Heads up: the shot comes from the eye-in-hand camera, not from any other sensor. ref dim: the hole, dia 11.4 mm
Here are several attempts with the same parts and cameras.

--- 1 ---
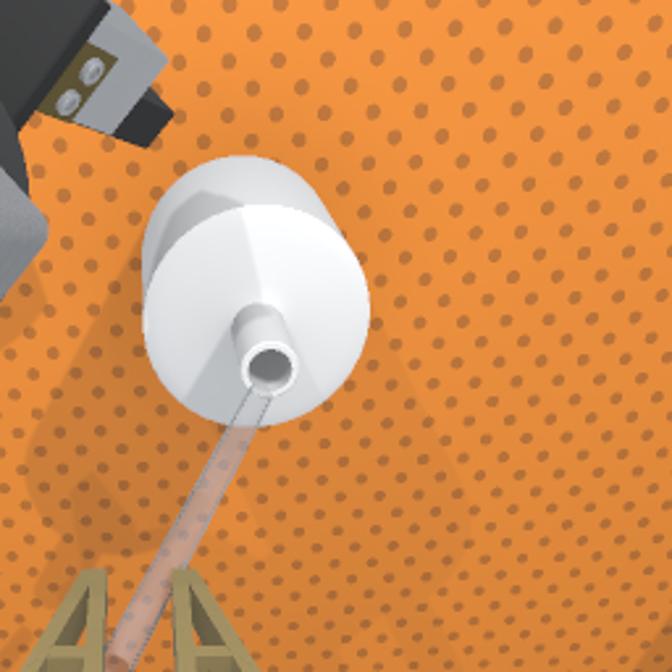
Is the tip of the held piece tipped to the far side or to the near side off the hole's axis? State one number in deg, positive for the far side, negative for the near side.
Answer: -0.3
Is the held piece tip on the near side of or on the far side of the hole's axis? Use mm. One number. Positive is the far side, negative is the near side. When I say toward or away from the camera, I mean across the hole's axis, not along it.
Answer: 1
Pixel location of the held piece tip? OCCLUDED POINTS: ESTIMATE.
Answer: [259, 395]
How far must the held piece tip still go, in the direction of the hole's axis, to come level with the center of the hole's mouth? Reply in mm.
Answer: 10 mm

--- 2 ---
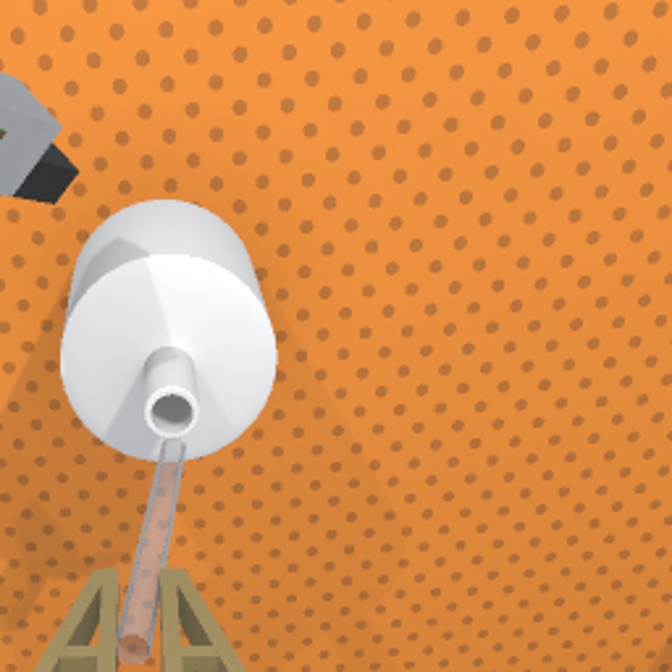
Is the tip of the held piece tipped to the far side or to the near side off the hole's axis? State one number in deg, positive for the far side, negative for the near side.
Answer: 6.2
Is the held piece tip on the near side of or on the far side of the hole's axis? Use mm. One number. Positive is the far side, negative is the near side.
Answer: 4
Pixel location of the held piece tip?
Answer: [173, 448]
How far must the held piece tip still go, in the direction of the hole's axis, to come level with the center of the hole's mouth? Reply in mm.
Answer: 13 mm

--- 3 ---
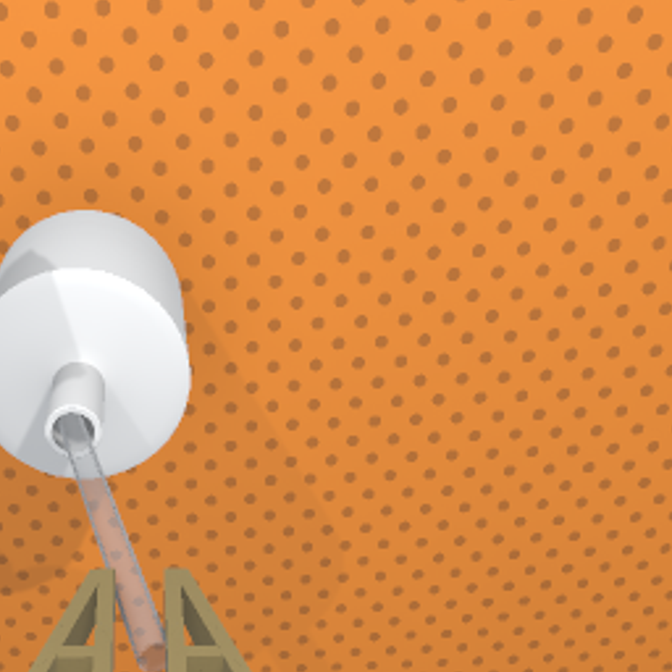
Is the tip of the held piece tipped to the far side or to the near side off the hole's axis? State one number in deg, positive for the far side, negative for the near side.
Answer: 2.1
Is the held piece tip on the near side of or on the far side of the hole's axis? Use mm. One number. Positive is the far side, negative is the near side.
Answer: -5
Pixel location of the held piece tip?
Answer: [71, 423]
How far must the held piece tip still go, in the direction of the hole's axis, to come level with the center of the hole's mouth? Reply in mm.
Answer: 6 mm

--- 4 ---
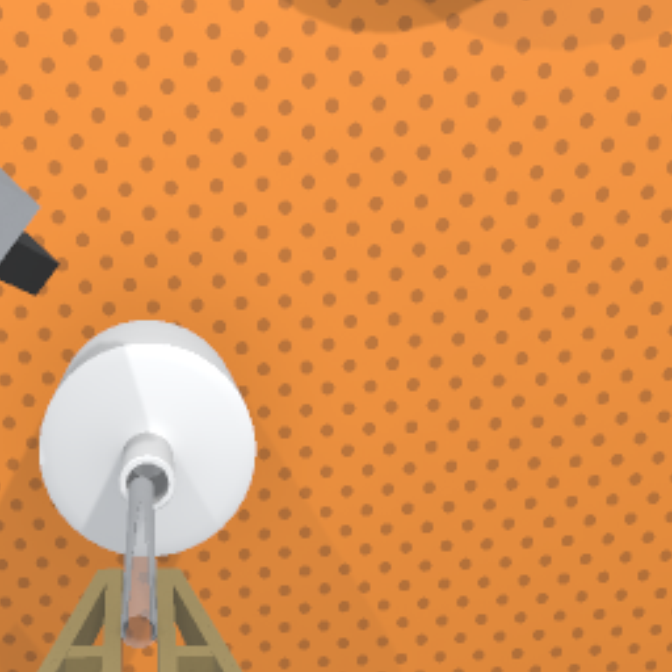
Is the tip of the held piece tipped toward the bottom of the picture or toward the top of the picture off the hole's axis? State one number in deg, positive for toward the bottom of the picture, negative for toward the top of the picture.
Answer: 0.7
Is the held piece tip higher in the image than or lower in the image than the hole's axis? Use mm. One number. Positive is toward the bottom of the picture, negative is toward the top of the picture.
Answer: 1
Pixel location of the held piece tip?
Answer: [141, 488]
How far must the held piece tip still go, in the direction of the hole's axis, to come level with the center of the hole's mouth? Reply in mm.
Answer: Can't tell exactly from nearly end-on: about 0 to 4 mm. A look from the side would help.

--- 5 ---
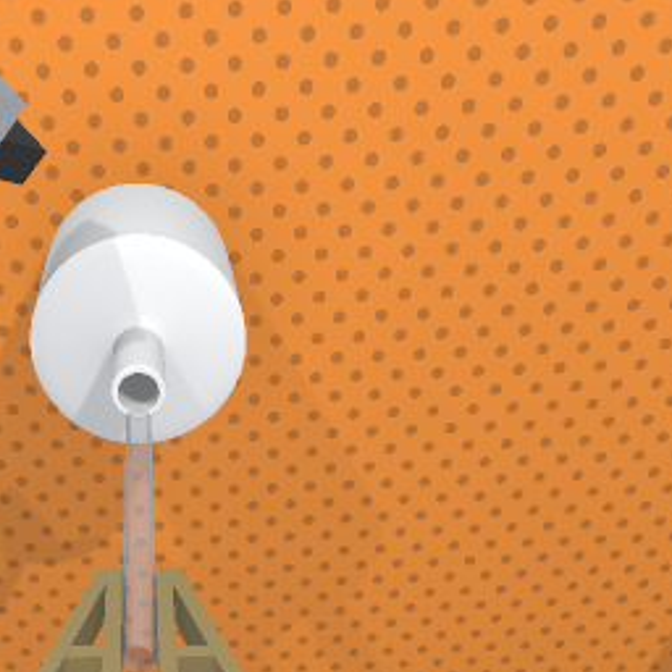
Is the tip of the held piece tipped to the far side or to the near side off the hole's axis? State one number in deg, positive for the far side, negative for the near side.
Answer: 0.0
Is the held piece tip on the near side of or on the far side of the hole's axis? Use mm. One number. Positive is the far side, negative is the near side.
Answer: 0
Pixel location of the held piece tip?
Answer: [138, 419]
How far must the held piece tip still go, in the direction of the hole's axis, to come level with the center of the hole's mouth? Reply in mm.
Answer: 17 mm

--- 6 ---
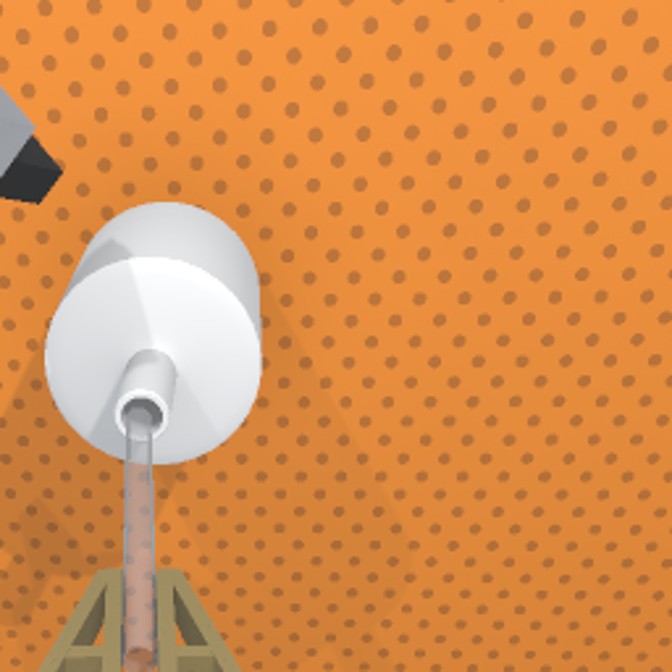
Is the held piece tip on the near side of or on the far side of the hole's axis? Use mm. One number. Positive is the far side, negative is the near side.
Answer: -5
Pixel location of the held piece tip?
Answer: [138, 419]
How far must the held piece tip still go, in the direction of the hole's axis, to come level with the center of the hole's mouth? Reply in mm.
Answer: 12 mm

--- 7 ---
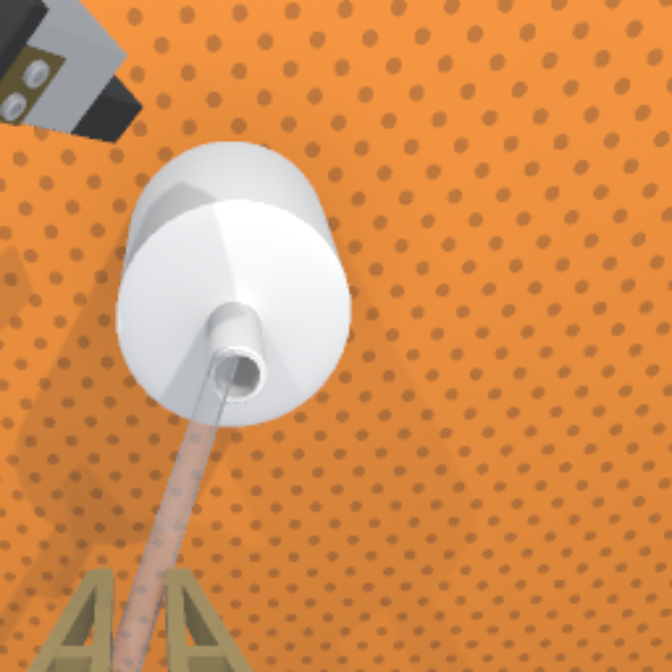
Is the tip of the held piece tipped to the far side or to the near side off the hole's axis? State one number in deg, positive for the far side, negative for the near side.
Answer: -9.8
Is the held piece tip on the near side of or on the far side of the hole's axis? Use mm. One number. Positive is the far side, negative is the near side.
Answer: -5
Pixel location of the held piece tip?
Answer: [225, 358]
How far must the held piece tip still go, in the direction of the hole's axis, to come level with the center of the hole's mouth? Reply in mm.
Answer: 1 mm

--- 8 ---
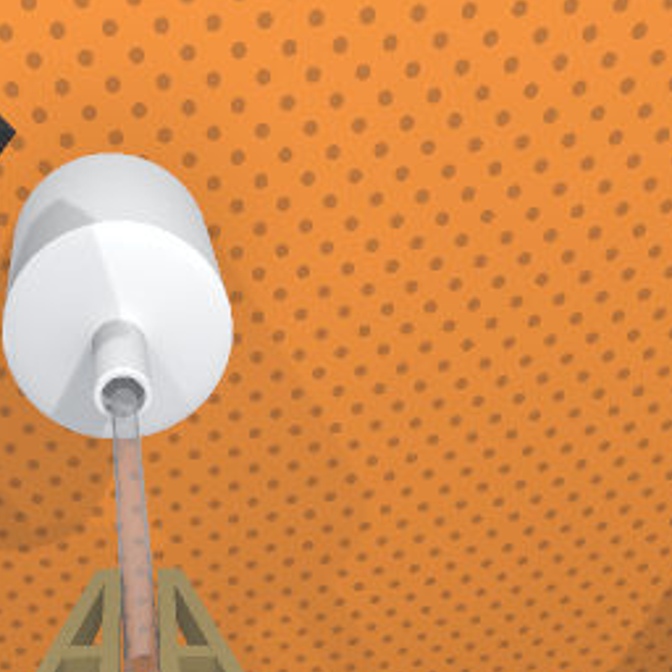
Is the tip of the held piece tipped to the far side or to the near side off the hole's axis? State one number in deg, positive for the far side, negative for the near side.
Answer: -0.1
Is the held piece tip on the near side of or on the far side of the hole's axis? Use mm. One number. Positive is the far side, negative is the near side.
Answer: 1
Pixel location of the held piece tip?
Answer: [123, 399]
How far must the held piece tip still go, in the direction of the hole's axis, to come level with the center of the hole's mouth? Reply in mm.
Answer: 0 mm
